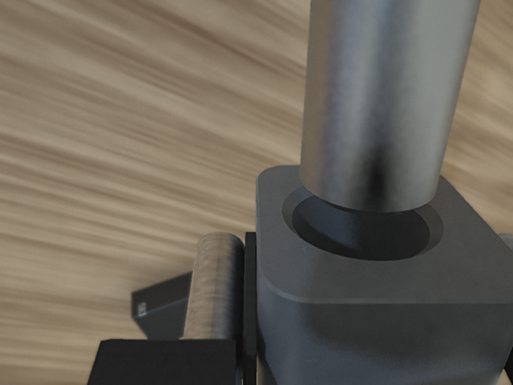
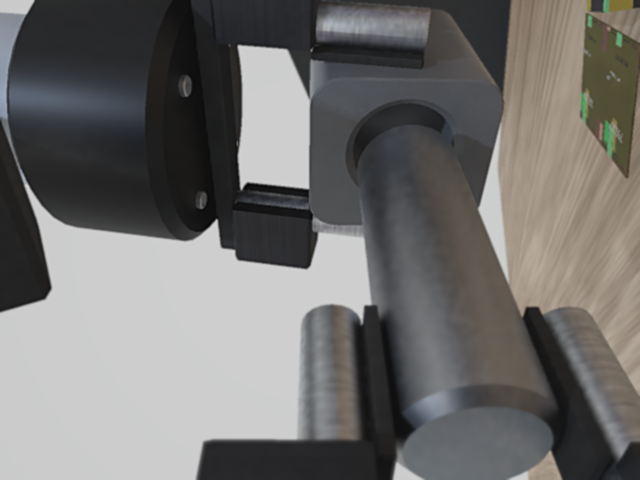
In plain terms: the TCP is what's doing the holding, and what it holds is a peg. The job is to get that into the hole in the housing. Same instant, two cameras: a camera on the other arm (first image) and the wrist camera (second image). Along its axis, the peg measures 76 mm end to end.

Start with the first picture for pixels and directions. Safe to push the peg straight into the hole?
Yes. It's lined up and straight, so guide it straight in.
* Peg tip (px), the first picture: (364,187)
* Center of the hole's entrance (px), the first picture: (360,213)
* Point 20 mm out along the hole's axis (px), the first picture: (374,113)
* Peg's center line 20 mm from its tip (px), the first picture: (380,80)
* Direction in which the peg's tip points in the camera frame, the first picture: [-0.01, 0.88, 0.47]
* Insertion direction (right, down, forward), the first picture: [-0.01, 0.88, 0.47]
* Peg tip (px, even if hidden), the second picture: (405,166)
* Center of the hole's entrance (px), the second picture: (404,154)
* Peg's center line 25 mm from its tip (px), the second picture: (420,226)
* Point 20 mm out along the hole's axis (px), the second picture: (415,198)
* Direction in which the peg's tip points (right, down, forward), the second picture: [0.00, -0.63, 0.78]
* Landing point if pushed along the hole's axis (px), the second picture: (402,154)
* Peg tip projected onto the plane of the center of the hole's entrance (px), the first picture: (360,214)
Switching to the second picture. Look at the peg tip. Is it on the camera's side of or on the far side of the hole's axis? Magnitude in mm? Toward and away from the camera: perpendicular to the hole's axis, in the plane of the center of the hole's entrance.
0 mm
